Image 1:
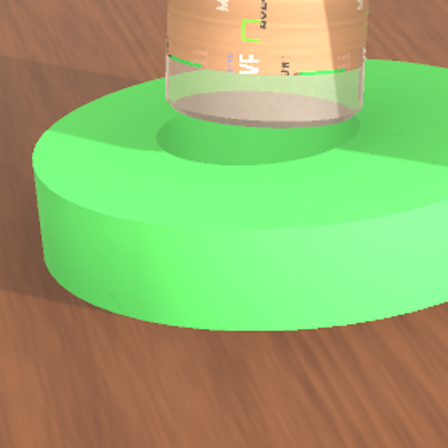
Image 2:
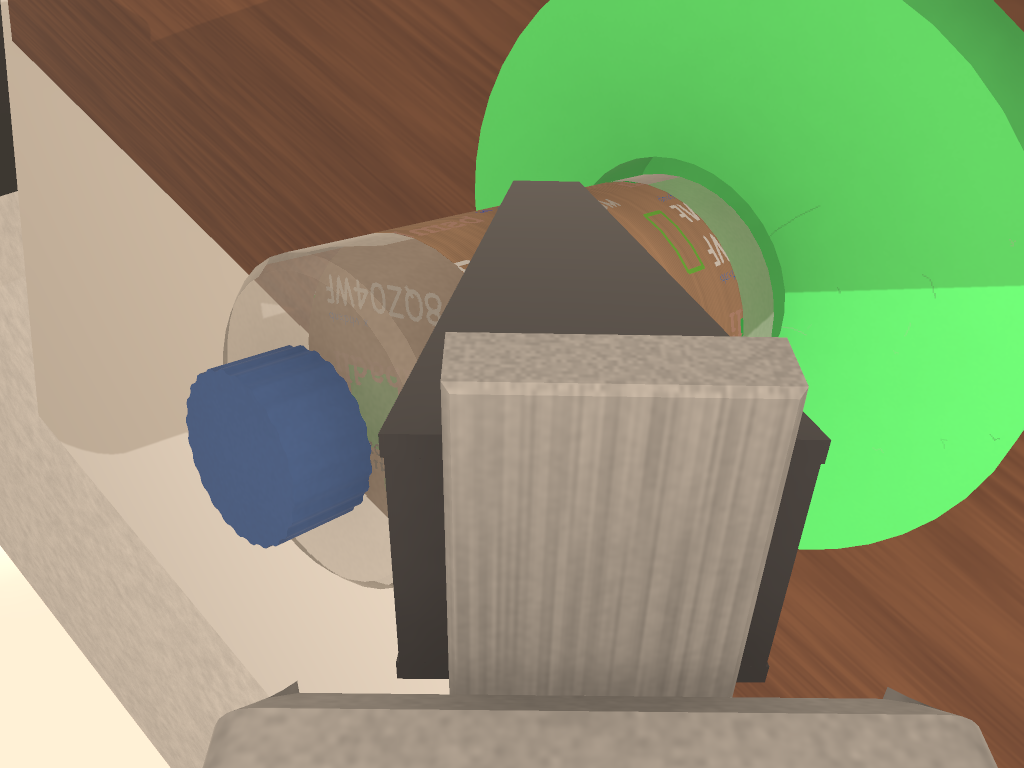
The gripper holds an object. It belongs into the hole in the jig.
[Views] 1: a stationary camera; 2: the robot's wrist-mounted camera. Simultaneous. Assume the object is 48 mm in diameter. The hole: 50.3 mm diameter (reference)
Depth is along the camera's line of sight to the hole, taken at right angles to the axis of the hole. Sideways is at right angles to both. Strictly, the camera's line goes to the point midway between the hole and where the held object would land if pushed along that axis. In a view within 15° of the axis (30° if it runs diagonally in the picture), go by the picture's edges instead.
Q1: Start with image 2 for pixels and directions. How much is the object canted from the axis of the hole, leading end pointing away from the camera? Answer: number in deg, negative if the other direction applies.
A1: 5
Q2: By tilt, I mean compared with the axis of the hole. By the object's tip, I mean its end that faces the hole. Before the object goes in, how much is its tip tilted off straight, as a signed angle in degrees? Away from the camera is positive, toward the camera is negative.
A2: +5°
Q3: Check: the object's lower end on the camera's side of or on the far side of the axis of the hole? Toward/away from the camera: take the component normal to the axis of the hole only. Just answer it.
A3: Camera's side
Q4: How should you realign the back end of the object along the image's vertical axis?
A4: Tilt it down
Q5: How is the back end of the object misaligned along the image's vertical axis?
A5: Tilted up
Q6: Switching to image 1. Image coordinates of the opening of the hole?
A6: (258, 130)
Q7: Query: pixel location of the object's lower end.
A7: (263, 108)
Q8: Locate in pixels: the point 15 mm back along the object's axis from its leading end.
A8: (266, 47)
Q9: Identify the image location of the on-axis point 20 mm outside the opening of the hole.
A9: (252, 51)
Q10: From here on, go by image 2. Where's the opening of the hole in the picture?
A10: (670, 279)
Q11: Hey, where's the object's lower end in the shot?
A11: (666, 296)
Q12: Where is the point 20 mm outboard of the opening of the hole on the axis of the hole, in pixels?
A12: (612, 317)
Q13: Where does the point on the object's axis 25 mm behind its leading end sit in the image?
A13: (588, 326)
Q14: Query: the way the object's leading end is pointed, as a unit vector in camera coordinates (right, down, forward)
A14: [0.67, -0.28, 0.69]
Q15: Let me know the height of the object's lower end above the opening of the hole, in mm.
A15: 6
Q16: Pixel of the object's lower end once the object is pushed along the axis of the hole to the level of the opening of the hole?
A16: (684, 284)
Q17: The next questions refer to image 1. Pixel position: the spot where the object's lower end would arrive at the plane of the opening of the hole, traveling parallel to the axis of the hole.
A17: (265, 133)
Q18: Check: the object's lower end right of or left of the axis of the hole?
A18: Right
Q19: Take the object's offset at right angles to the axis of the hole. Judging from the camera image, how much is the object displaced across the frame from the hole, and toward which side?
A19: 2 mm toward the right
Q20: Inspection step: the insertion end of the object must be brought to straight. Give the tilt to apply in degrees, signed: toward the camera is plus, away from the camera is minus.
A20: -7°
